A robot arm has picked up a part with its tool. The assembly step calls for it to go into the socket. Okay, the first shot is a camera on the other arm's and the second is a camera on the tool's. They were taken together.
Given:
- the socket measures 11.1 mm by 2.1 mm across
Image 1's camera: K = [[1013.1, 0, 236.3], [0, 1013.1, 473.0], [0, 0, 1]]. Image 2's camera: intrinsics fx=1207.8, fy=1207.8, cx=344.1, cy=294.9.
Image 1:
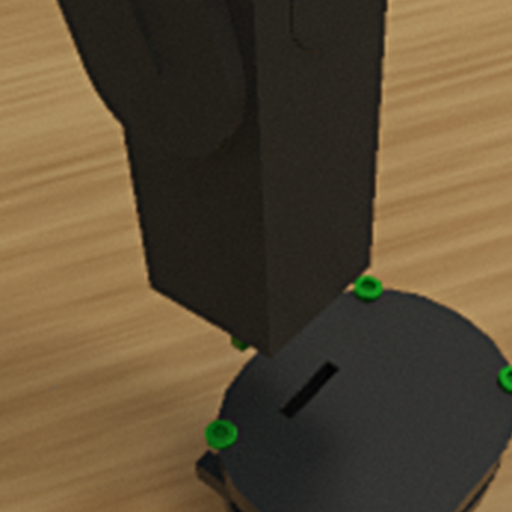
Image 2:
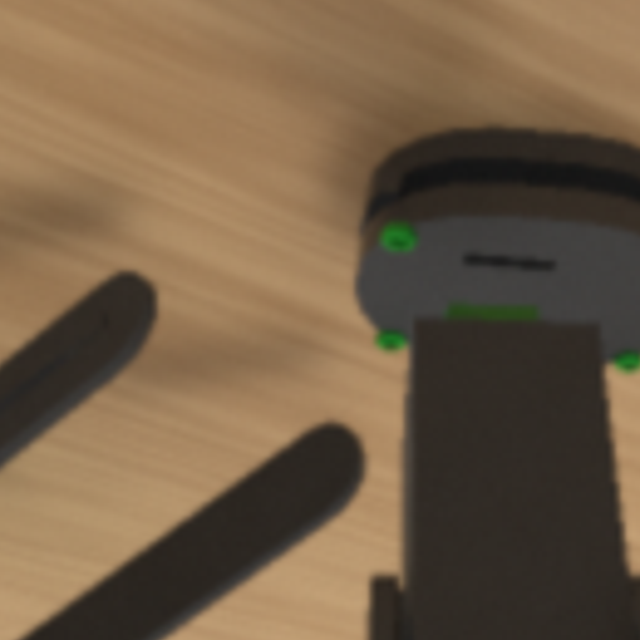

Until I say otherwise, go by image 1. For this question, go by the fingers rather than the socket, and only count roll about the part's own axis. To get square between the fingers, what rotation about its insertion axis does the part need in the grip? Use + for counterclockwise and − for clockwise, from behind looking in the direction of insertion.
5°

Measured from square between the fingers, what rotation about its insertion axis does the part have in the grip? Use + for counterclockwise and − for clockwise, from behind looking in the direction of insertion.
-5°

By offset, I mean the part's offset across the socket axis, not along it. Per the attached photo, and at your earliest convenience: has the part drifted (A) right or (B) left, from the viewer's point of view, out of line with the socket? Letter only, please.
B

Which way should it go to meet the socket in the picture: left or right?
Right

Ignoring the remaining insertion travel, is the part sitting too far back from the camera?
Yes.

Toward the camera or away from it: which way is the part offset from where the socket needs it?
Away

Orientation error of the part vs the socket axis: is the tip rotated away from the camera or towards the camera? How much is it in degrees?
towards, 7°

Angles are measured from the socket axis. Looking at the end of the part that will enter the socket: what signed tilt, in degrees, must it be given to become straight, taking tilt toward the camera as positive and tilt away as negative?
-7°
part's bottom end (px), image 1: [262, 327]
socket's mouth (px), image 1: [309, 389]
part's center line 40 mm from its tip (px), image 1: [248, 54]
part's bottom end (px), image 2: [492, 309]
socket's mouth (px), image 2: [509, 262]
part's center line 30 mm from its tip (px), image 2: [504, 540]
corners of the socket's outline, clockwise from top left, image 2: [466, 254], [554, 262], [551, 271], [464, 263]
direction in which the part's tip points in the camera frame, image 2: [0.03, -0.78, 0.62]
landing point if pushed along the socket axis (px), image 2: [495, 231]
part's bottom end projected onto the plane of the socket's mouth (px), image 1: [262, 375]
